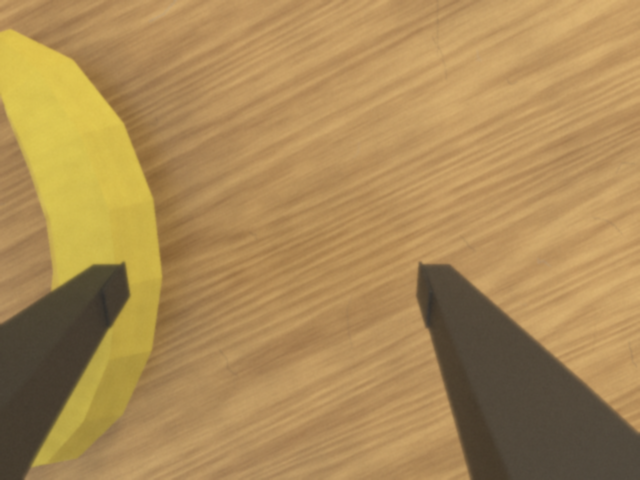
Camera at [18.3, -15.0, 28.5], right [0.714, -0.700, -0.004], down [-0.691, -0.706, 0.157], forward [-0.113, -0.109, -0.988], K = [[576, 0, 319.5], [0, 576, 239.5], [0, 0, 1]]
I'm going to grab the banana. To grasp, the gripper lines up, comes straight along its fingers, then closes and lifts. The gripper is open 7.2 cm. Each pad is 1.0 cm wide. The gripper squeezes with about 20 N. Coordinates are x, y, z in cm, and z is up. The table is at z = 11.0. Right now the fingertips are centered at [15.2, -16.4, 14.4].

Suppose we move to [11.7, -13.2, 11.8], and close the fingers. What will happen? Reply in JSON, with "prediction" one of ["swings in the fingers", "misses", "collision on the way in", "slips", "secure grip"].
{"prediction": "secure grip"}
